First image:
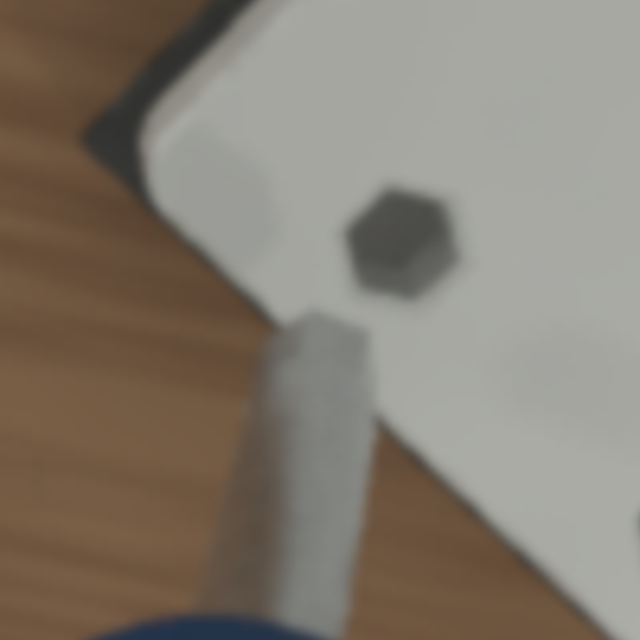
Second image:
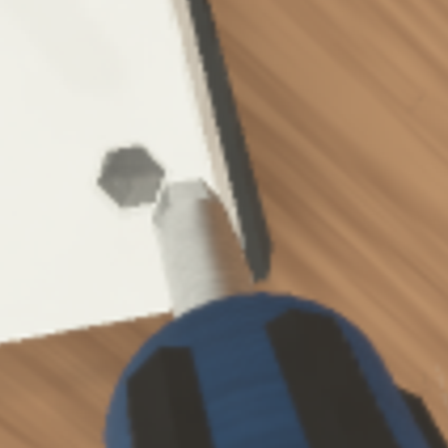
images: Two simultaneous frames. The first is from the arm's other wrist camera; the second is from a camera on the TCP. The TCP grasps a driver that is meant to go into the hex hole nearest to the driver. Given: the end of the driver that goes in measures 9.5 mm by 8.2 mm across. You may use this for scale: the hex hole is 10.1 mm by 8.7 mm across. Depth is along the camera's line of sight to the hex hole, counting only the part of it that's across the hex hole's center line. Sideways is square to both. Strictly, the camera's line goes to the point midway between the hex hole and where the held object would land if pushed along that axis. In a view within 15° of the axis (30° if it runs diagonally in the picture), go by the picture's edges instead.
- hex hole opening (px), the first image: (404, 248)
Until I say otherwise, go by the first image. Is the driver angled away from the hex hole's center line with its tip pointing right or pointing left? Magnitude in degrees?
right, 13°
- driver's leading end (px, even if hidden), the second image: (187, 209)
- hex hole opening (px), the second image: (129, 179)
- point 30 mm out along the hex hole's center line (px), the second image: (87, 254)
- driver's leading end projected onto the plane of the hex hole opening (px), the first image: (303, 316)
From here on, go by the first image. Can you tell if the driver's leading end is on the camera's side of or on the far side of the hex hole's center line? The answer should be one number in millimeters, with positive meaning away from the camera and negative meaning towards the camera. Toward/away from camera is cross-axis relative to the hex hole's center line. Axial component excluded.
1.5
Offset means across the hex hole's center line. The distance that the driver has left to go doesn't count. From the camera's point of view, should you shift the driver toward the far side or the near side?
The near side
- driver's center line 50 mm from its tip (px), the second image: (236, 371)
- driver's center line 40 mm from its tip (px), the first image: (267, 621)
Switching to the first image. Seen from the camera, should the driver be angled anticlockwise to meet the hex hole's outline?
Yes
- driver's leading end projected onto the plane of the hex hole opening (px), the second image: (199, 179)
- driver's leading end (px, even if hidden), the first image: (321, 362)
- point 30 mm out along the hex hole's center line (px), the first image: (466, 354)
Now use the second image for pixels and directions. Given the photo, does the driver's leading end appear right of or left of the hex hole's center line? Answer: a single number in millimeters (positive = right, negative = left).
8.7
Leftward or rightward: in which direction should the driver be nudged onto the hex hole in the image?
Leftward
